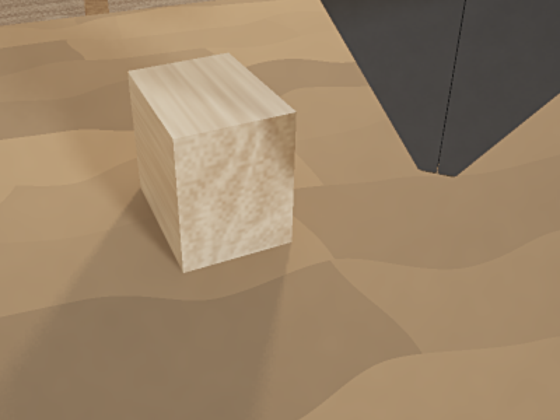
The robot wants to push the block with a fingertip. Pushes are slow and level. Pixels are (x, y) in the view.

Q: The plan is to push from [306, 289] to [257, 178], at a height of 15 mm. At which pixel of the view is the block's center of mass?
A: [207, 154]

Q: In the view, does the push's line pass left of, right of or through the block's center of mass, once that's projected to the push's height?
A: Right of it

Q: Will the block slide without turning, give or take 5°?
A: No
